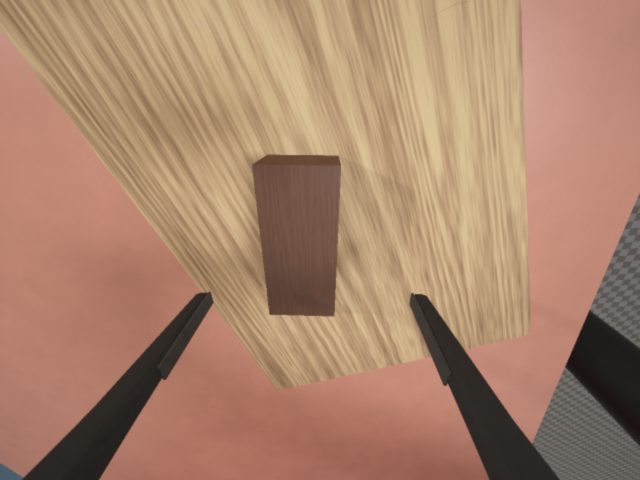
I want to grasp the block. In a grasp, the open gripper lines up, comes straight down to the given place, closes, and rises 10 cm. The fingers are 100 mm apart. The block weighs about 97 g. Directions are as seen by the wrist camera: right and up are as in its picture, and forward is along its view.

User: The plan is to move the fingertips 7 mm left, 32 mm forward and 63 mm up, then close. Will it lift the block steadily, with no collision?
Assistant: Yes

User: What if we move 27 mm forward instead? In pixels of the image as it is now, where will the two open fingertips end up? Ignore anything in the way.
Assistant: (231, 286) and (393, 287)

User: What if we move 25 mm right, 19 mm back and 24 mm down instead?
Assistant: (250, 362) and (485, 366)

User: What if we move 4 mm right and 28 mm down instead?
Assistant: (220, 351) and (417, 355)

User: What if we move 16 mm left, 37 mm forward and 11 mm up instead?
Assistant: (212, 267) and (363, 267)

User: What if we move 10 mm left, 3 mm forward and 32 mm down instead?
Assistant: (195, 356) and (387, 359)

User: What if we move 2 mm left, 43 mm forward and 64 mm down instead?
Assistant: (237, 375) and (384, 378)

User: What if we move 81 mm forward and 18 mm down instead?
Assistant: (254, 296) and (374, 297)
